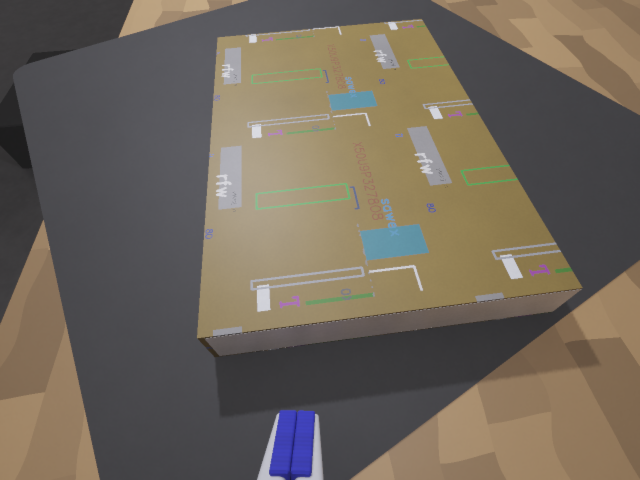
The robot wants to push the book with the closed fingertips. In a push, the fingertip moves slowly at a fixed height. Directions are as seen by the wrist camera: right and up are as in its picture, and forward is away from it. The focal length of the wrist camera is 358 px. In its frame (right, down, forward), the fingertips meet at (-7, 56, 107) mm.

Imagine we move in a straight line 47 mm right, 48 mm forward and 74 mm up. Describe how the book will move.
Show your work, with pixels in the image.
The push goes from (298, 427) to (414, 198).
In the image, it goes mostly up.
The center of mass is at (345, 143). Projected to the push's height, it's at (346, 135).
The push's line passes right of the center of mass.
Pushing up, right of the center of mass, turns it counterclockwise.
Answer: It slides, and turns counterclockwise by about 15° (seen from above).

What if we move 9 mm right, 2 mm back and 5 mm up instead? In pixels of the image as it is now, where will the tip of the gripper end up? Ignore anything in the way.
(329, 414)
